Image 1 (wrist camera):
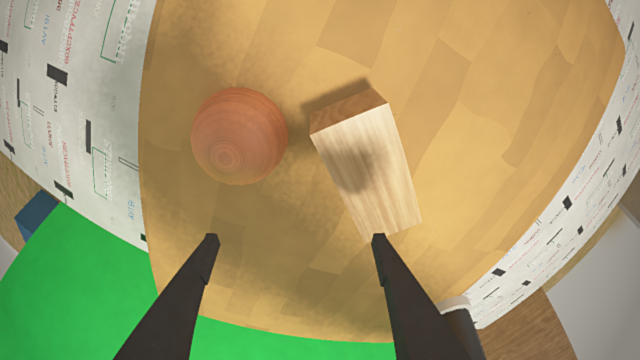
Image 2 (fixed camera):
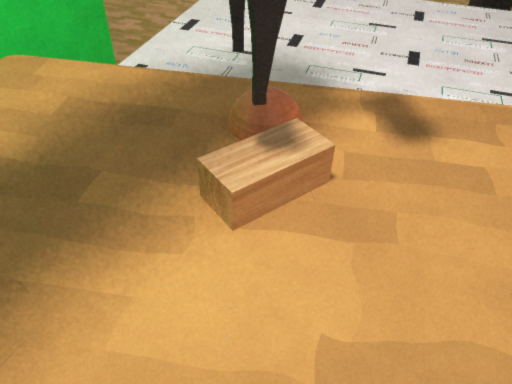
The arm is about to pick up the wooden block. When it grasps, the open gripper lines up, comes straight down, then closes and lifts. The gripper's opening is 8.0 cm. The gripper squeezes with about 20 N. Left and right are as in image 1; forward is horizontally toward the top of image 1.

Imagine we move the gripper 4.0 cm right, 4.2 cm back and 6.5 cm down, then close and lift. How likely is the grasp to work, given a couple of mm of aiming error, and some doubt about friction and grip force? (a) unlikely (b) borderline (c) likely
a

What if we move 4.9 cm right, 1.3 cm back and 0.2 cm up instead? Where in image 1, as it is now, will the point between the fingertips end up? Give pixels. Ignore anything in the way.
[384, 256]

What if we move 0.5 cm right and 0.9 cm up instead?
[303, 254]
